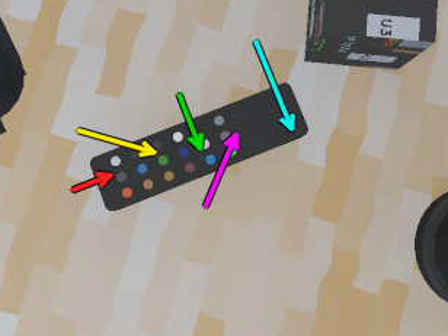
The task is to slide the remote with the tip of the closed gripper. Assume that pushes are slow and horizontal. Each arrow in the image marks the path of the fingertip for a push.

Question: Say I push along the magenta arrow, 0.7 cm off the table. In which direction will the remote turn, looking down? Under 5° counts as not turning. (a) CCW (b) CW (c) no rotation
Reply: a

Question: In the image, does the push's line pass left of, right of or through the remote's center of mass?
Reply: Right of it

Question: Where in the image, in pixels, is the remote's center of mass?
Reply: (199, 147)

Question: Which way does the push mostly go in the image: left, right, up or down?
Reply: up
